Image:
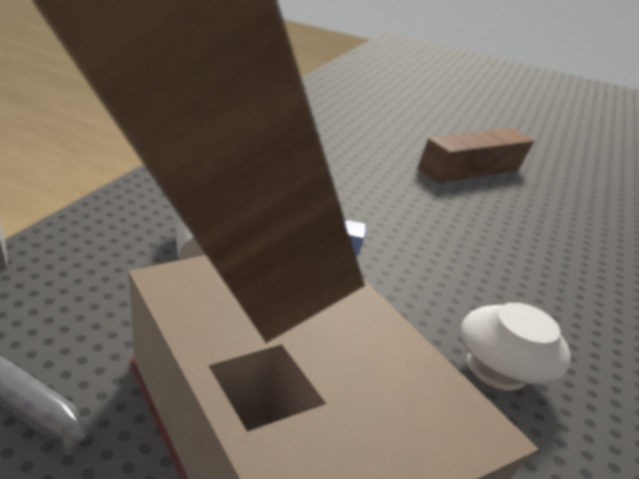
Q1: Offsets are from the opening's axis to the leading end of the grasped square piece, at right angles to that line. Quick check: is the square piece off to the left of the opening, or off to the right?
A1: It's off to the right.
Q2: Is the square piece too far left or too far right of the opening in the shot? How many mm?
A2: Right, 0.7 mm
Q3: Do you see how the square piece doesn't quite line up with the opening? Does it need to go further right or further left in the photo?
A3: It needs to go further left.
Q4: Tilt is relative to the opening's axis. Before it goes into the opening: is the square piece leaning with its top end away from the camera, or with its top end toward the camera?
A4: toward
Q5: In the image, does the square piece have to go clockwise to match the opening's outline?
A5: No.
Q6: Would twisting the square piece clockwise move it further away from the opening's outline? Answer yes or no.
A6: Yes
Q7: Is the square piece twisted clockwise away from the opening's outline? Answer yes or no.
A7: Yes
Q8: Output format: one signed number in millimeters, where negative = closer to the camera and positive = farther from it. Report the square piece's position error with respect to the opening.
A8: -2.8
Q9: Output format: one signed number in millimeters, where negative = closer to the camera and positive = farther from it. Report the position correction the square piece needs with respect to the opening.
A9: 2.8
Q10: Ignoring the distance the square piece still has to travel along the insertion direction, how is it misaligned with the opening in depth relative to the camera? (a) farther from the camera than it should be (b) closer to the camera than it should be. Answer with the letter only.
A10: b
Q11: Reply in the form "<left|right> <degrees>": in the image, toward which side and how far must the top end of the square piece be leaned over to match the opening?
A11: right 25
